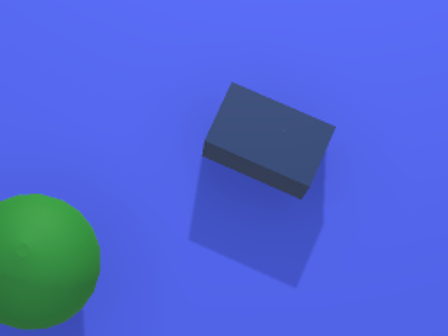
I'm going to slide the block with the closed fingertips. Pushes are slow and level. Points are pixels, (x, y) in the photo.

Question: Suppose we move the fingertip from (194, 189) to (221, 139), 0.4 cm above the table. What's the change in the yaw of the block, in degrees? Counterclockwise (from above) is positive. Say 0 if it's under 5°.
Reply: -25
